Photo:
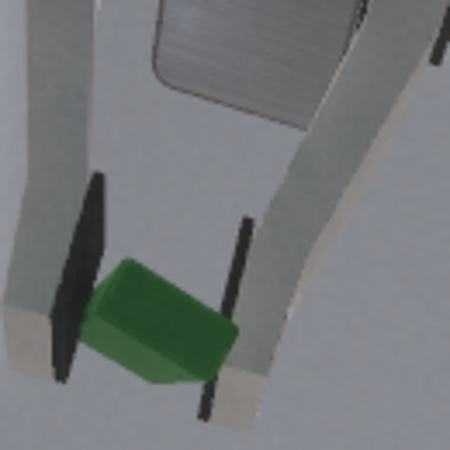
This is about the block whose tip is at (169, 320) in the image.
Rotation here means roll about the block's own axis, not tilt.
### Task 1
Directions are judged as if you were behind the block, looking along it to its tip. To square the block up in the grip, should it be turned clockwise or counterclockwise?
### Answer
clockwise
